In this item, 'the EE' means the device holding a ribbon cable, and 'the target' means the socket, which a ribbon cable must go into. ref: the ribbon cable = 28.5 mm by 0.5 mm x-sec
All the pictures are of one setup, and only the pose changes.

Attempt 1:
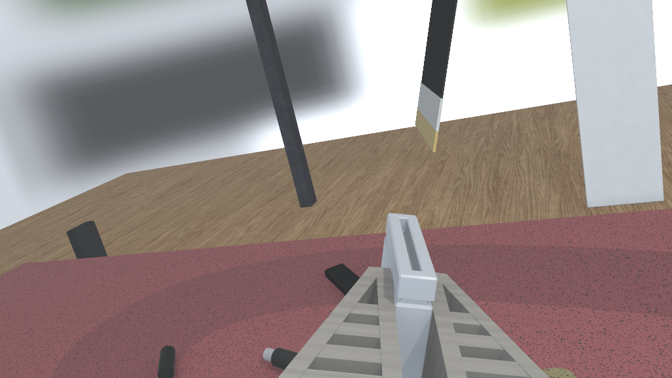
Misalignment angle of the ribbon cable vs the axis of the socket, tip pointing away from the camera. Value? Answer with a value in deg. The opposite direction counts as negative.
0

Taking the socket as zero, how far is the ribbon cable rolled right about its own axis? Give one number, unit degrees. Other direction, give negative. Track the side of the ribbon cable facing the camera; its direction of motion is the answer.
0

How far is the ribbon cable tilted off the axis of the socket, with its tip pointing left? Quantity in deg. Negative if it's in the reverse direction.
0

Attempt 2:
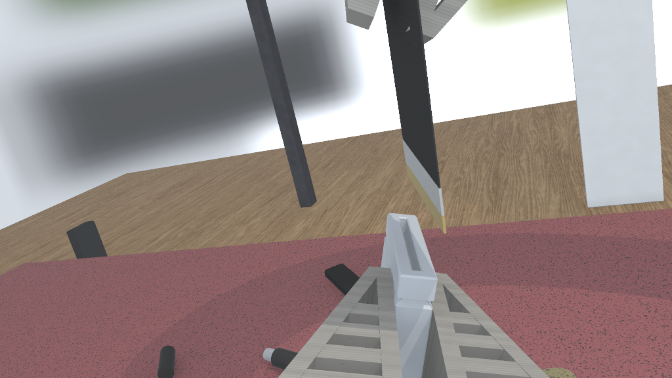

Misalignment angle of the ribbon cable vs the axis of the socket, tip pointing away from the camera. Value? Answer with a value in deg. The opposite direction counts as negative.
12

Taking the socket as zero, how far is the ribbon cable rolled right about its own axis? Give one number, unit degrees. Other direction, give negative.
8

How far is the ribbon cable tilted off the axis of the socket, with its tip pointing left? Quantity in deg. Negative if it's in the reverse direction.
-14

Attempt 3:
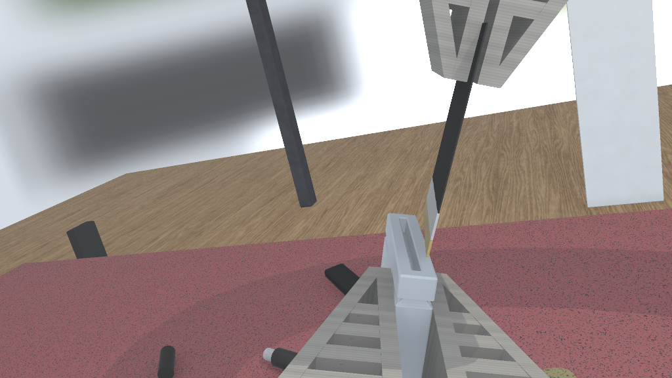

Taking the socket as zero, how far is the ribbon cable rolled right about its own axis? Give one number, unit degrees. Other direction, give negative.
-6

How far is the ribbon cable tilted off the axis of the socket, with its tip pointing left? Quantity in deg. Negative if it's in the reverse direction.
5

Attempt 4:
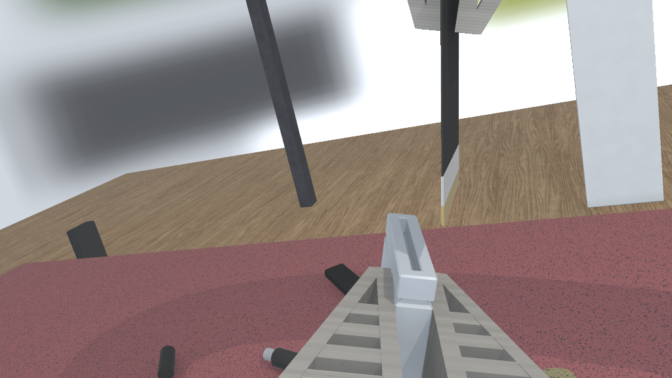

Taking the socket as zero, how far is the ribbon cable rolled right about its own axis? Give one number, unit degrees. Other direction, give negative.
-17

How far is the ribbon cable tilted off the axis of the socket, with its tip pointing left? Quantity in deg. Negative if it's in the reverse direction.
-9
